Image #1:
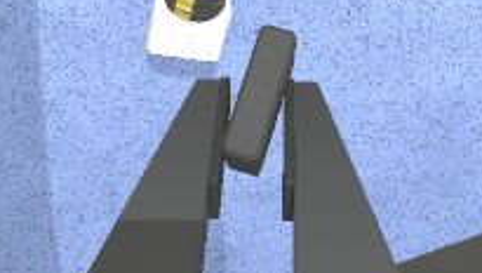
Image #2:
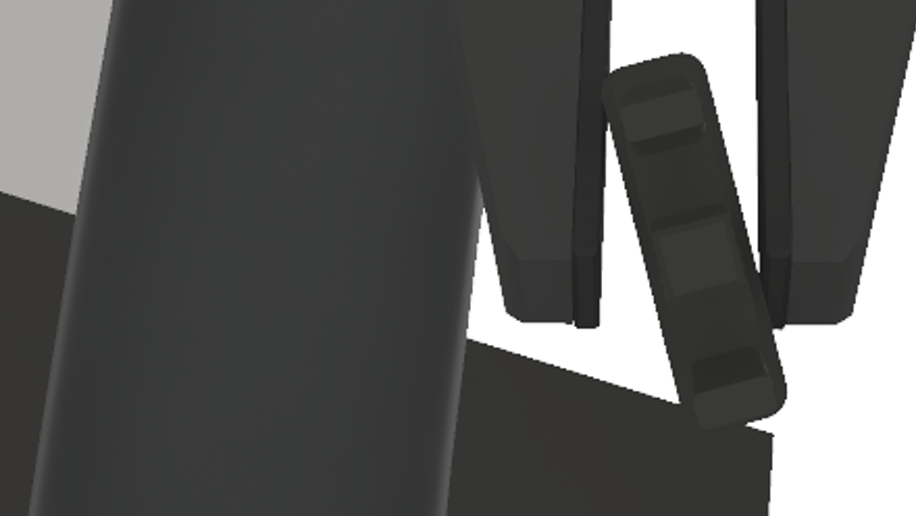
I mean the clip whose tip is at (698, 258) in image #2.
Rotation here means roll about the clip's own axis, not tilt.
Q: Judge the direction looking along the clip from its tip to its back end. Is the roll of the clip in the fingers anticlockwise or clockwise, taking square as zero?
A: anticlockwise
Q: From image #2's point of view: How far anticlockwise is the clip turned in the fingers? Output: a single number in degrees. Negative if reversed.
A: 15
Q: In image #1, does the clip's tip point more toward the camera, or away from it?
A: away
